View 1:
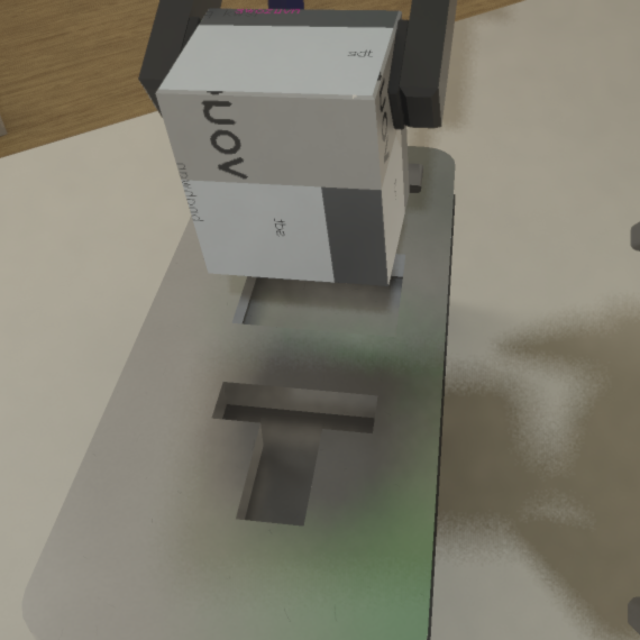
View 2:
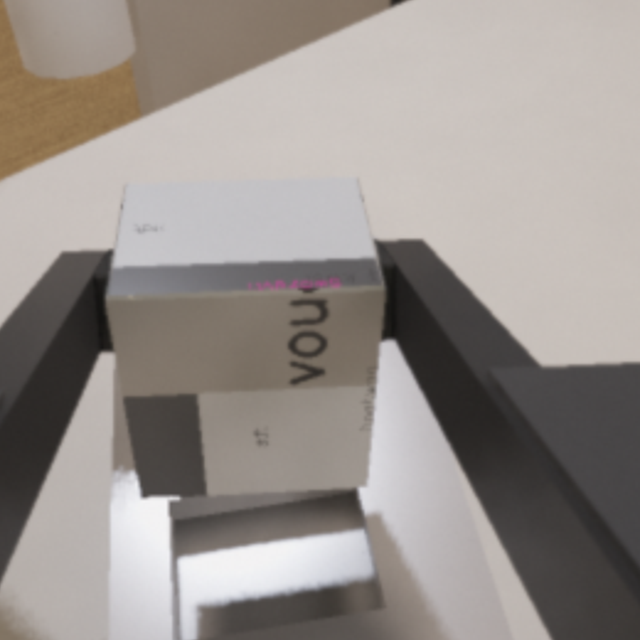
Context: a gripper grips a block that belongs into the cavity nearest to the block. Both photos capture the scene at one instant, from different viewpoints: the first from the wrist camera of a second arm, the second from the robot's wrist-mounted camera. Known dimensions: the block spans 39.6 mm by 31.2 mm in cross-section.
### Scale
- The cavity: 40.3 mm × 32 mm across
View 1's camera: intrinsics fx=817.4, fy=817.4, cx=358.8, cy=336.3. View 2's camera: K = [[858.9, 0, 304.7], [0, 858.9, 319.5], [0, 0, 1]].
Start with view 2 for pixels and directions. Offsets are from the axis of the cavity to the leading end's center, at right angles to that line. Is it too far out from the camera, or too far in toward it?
Too far out from the camera, 10.9 mm.
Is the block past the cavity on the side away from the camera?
Yes
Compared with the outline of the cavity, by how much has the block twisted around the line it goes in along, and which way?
Clockwise, 4°.
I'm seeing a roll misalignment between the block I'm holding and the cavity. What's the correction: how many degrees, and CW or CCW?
4° CCW
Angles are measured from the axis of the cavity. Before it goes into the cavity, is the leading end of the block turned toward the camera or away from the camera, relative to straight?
toward
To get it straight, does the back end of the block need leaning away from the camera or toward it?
Toward the camera
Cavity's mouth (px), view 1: (322, 287)
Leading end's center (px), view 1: (312, 233)
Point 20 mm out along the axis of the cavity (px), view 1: (320, 224)
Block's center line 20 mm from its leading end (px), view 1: (301, 159)
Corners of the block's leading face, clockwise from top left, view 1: (249, 187), (406, 196), (386, 286), (211, 273)
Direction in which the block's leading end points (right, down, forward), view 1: [0.08, 0.67, 0.74]
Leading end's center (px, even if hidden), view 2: (252, 429)
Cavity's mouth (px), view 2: (270, 550)
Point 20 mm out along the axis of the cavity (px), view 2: (261, 493)
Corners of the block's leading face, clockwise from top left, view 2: (153, 378), (345, 369), (364, 486), (143, 498)
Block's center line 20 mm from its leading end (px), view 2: (249, 350)
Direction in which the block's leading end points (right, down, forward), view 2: [-0.01, 0.77, 0.64]
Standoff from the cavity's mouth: 25.4 mm
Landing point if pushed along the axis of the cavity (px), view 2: (264, 505)
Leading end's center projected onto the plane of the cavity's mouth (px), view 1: (316, 315)
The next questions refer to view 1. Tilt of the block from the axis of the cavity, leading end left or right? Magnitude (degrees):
Right, 5°
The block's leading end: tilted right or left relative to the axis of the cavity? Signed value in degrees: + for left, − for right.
-5
